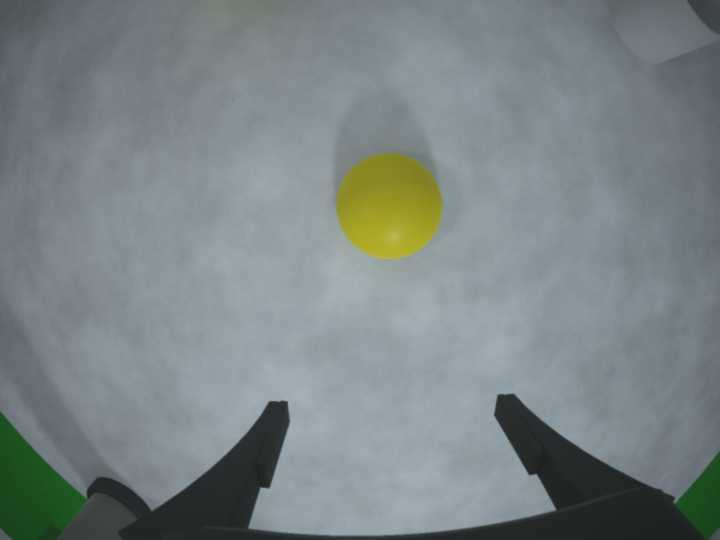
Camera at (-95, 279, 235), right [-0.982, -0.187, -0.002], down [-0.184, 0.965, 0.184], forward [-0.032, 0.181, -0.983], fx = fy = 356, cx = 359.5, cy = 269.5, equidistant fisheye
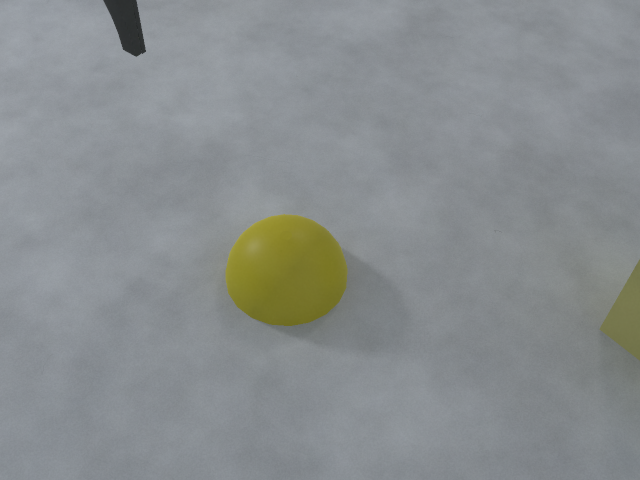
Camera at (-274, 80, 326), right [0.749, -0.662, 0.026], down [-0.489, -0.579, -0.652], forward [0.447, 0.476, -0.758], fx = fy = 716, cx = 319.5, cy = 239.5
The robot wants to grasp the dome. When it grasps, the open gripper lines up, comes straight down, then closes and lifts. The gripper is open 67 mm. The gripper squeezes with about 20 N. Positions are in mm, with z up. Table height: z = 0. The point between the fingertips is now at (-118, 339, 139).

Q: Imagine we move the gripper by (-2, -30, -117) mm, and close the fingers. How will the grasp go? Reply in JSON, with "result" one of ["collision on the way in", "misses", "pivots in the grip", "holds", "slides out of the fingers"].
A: {"result": "misses"}

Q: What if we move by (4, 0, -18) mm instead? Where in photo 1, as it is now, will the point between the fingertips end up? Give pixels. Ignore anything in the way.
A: (378, 382)

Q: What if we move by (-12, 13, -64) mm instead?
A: (402, 365)

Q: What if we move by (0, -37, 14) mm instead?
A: (432, 318)

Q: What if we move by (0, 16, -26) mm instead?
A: (380, 408)
